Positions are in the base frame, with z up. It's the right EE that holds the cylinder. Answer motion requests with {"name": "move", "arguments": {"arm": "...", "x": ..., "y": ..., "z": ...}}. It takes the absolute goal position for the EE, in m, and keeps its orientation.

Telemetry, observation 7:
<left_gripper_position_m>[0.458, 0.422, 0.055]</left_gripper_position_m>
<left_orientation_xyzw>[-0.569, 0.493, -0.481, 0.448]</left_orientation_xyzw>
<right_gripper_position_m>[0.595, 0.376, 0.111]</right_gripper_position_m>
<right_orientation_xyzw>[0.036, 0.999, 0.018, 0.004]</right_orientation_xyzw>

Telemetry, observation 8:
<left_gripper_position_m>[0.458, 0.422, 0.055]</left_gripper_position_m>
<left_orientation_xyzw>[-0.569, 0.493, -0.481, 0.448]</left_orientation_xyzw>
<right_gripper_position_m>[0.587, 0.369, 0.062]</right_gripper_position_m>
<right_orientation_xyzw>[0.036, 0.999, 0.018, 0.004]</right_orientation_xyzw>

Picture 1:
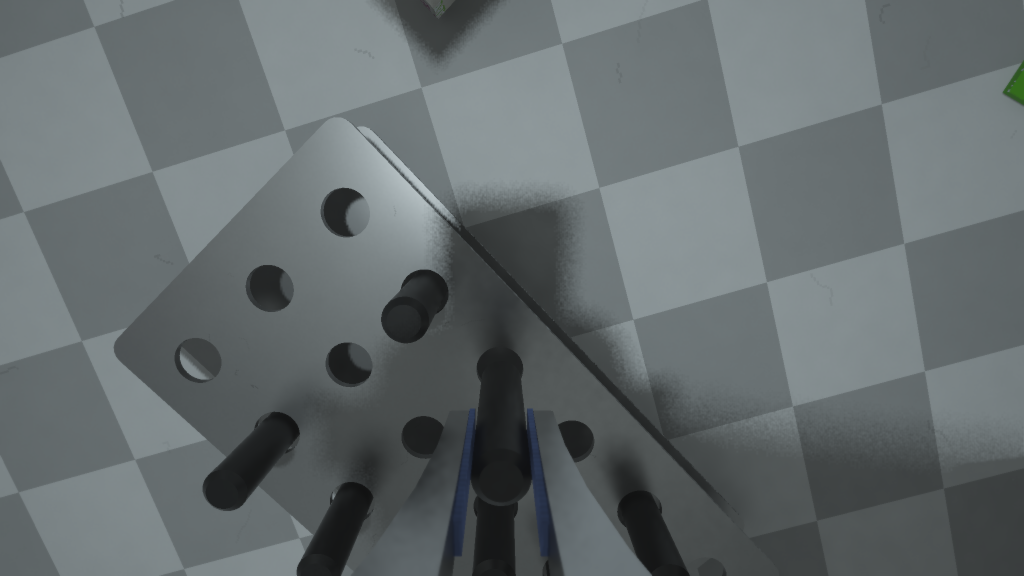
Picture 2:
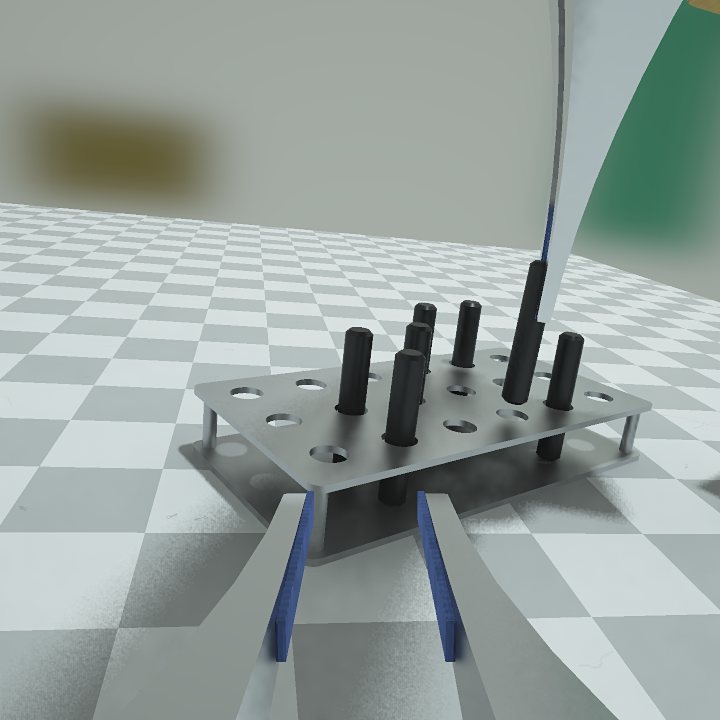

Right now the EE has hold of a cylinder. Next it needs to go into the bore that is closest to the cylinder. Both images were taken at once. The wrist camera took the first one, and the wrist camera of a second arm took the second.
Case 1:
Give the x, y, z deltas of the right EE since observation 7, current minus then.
[-0.008, -0.007, -0.049]

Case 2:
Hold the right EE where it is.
{"name": "move", "arguments": {"arm": "right", "x": 0.587, "y": 0.369, "z": 0.062}}
